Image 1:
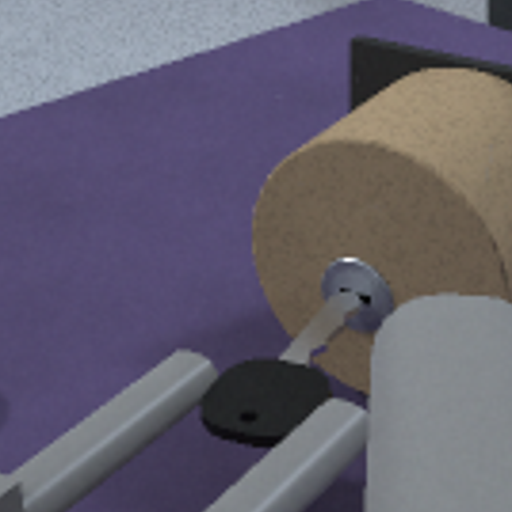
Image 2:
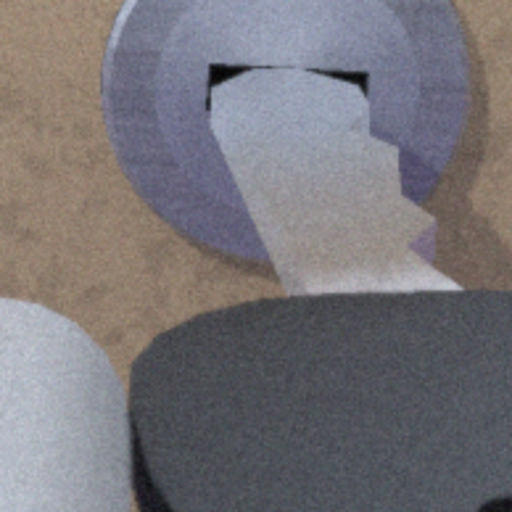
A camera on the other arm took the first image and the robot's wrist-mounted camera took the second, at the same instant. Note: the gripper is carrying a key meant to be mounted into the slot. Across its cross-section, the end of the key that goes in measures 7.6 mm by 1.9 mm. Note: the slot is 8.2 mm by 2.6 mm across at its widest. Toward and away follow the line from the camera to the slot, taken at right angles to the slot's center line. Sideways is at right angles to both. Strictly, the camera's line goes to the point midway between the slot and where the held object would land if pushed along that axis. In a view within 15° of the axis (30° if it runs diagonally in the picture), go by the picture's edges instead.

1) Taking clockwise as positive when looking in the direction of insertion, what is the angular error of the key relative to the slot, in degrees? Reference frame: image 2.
-3°
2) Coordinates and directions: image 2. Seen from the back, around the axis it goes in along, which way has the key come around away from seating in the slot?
Counterclockwise
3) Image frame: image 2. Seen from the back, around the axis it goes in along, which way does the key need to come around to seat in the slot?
Clockwise
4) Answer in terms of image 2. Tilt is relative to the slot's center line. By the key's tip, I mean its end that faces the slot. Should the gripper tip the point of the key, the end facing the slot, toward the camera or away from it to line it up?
Away from it
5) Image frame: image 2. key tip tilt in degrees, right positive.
-4
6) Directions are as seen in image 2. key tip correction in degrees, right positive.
4
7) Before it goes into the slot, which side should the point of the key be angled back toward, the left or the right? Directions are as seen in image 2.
It should be angled back toward the right.
